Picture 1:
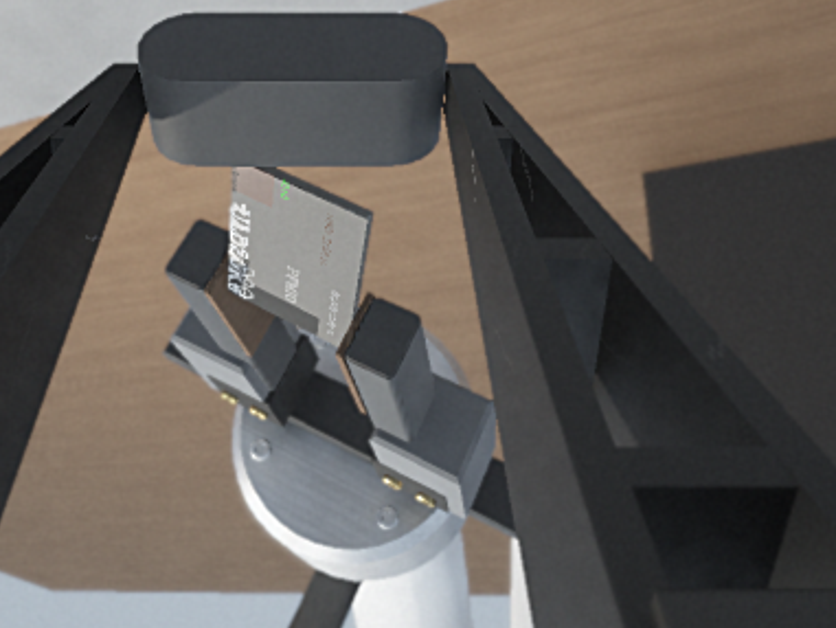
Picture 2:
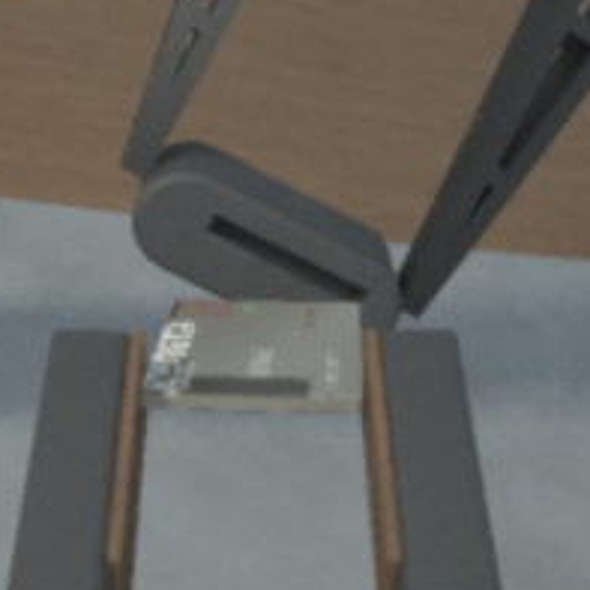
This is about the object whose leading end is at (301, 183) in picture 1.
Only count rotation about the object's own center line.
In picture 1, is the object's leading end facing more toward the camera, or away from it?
toward
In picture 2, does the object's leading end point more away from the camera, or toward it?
away
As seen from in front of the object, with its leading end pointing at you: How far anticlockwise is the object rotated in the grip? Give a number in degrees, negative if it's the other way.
+0.2
